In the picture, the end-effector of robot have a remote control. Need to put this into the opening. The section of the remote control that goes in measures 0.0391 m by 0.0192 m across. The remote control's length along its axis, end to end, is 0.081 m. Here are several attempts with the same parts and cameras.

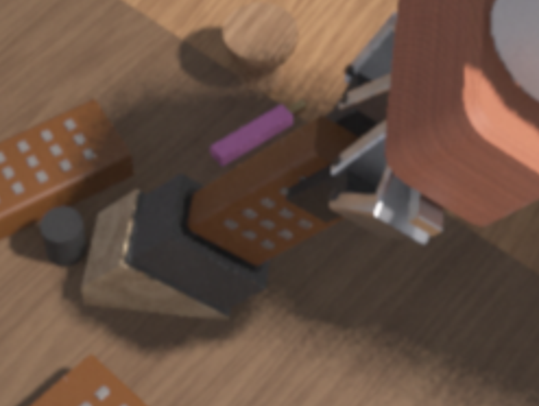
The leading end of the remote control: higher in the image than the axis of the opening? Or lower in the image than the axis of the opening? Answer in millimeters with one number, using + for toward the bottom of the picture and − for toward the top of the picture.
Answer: 0

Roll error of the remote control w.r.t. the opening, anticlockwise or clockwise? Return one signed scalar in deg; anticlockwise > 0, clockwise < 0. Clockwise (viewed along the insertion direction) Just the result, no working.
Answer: 0

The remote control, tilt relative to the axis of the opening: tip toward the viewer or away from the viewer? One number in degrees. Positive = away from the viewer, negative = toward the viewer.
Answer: 0

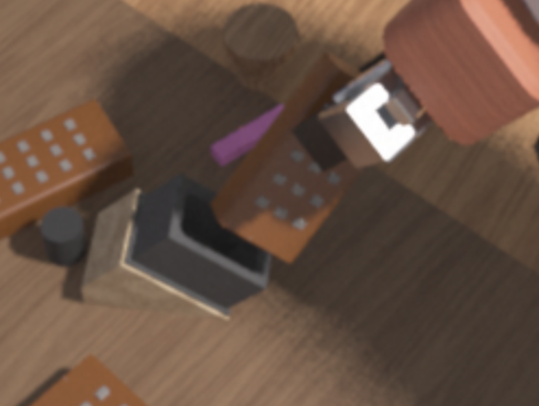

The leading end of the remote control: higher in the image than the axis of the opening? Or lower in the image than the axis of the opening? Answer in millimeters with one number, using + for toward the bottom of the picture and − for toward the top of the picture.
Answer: 7

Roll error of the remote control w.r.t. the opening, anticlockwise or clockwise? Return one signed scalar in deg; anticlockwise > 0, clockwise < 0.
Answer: -2

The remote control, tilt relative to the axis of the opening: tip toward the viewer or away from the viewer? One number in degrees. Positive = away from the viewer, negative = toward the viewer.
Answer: -28

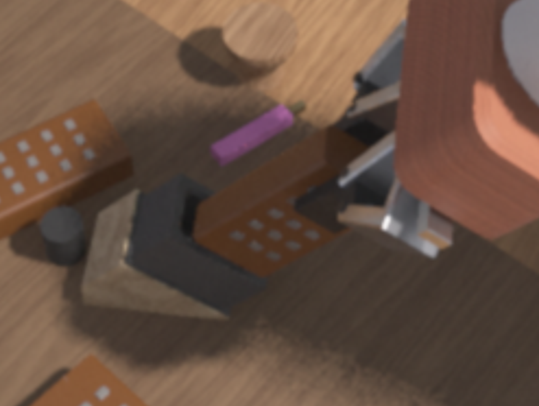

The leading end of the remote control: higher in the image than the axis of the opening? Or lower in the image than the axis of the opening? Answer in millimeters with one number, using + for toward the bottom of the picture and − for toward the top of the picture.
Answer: 5

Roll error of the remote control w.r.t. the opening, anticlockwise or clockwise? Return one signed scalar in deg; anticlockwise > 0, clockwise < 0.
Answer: 0

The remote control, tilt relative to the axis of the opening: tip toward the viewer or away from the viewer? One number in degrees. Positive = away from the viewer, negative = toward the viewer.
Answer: -1

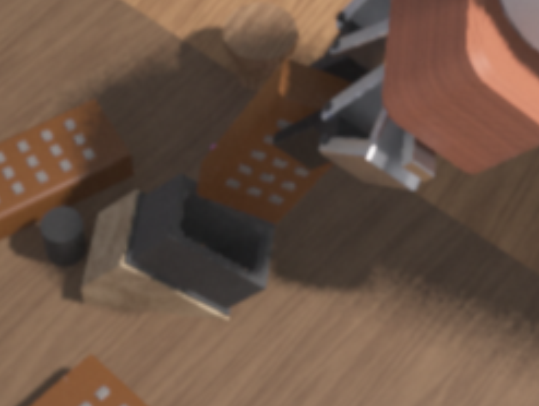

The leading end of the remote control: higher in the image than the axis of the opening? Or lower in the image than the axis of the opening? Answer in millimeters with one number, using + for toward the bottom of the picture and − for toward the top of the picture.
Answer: -11

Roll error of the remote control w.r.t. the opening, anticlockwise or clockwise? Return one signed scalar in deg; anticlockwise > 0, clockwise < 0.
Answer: 0

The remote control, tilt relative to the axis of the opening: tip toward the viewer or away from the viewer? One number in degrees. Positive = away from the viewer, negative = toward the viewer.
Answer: 9
